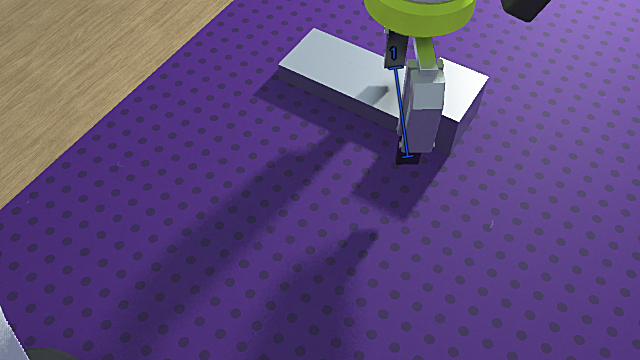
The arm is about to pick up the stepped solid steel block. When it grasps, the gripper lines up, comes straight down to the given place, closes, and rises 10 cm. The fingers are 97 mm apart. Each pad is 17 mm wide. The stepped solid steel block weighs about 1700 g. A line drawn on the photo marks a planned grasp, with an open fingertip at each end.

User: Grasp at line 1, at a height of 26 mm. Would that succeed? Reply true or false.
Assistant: false
